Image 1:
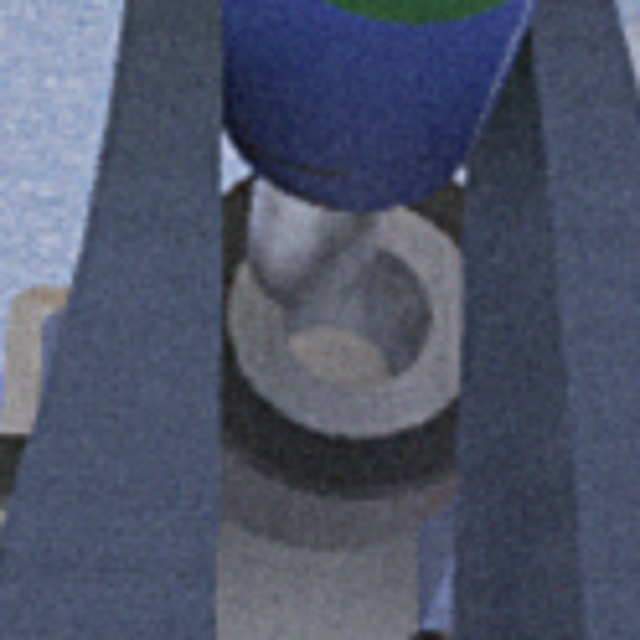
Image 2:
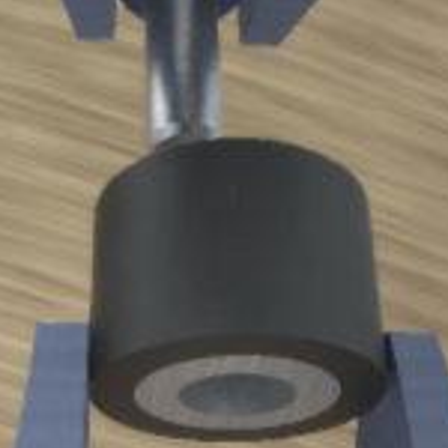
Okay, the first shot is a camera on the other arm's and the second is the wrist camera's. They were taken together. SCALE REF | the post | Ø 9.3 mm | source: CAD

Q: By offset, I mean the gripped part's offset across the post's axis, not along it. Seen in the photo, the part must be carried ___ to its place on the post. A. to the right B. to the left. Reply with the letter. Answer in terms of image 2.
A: B

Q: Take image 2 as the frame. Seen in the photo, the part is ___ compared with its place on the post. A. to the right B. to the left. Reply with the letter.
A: A

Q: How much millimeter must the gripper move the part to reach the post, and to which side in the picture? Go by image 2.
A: 5.0 mm to the left
